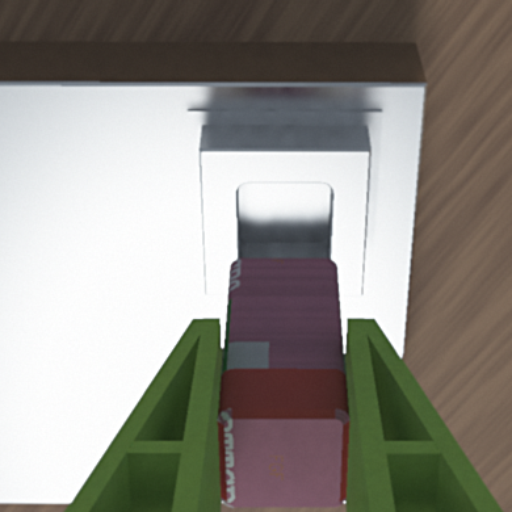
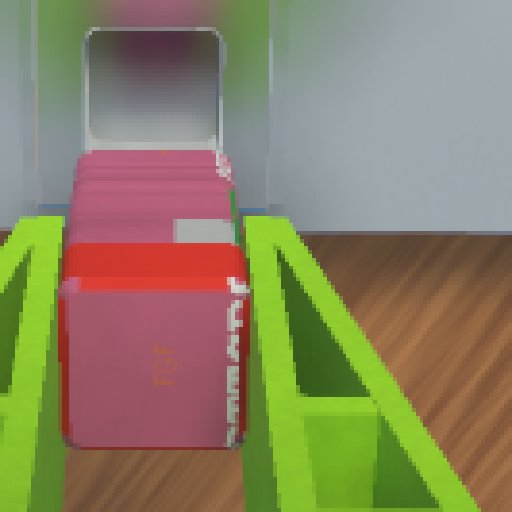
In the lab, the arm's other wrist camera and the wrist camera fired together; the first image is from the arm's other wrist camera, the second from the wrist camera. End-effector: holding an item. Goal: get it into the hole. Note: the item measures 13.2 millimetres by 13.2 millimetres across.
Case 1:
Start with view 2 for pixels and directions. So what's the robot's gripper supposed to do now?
Move the item 4.0 mm toward the camera. Then guide it straight in.
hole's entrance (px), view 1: [284, 226]
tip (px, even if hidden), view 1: [283, 301]
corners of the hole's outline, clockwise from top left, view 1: [236, 183], [332, 184], [329, 267], [238, 267]
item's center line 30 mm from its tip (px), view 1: [283, 458]
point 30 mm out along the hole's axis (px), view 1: [285, 344]
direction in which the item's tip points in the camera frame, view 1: [0.01, -0.60, 0.80]
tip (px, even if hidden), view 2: [153, 222]
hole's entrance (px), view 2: [153, 97]
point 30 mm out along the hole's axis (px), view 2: [150, 190]
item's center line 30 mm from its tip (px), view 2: [153, 364]
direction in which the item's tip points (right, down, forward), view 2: [0.01, -0.39, 0.92]
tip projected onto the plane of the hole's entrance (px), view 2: [155, 136]
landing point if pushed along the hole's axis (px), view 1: [282, 201]
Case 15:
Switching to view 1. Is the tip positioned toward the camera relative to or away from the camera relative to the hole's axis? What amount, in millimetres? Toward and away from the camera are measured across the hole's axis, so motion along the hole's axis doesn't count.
toward, 4.0 mm
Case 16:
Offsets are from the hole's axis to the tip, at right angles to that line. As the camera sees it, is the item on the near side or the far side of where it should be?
the near side
